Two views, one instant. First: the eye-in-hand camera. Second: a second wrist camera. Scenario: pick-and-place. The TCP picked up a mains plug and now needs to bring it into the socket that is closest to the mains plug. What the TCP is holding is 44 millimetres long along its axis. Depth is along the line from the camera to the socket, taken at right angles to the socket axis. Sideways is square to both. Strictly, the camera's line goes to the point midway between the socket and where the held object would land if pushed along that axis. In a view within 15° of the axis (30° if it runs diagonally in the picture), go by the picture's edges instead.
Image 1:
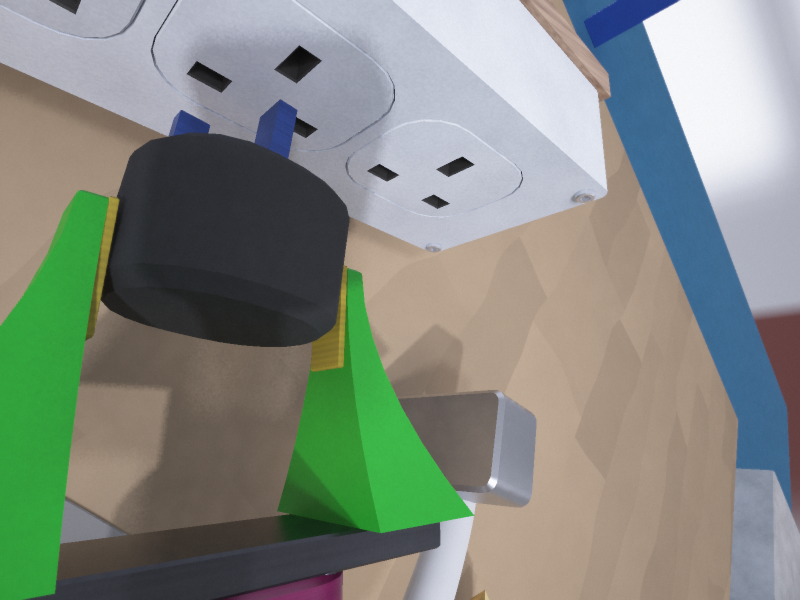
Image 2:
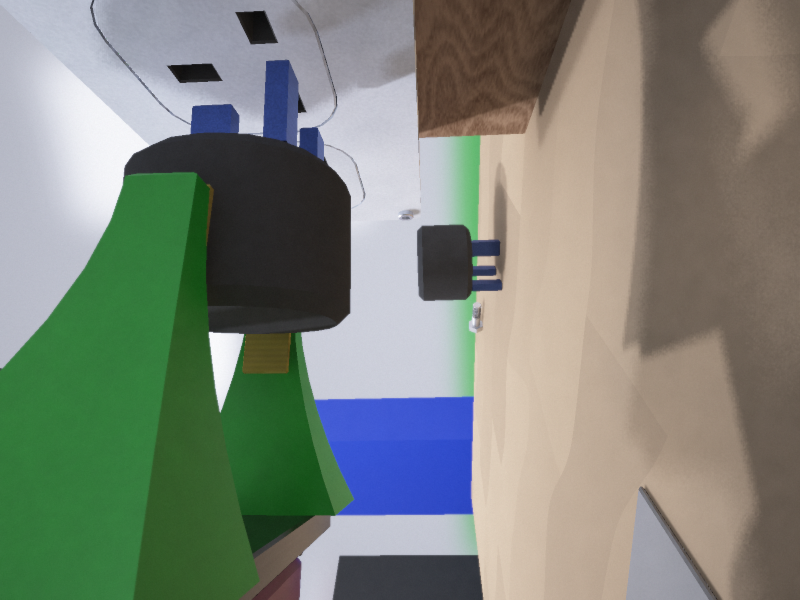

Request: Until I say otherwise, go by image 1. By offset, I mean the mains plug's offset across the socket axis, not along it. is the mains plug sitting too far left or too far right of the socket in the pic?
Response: too far left

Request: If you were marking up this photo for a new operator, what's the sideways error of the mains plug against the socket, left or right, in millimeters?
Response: Left, 2.2 mm

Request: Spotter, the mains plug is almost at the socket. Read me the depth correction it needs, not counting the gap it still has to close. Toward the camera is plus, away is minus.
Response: +4.7 mm

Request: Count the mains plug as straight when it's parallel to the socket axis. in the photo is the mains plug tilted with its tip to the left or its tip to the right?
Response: right

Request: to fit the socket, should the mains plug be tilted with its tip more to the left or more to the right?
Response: left
